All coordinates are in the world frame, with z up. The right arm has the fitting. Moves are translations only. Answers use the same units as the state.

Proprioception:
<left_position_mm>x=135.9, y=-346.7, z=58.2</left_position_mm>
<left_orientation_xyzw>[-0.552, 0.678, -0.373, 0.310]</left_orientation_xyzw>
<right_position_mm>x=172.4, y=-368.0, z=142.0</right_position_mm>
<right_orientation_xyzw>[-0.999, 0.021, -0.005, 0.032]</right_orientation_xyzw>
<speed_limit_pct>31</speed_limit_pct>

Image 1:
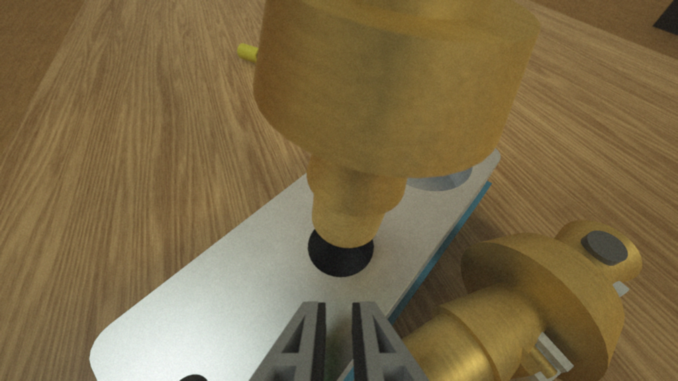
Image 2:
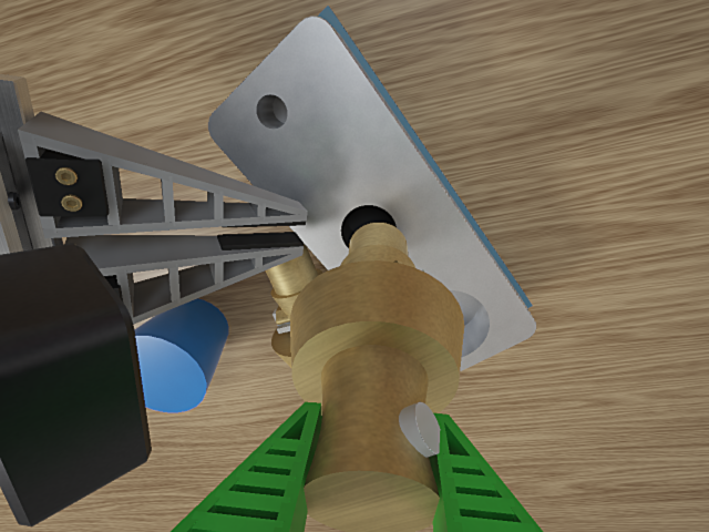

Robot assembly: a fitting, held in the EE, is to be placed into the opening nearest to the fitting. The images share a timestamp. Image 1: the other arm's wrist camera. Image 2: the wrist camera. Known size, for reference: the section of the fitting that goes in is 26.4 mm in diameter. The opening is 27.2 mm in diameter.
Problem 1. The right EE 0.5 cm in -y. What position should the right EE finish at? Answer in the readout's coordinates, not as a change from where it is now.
x=172.4, y=-373.0, z=142.0
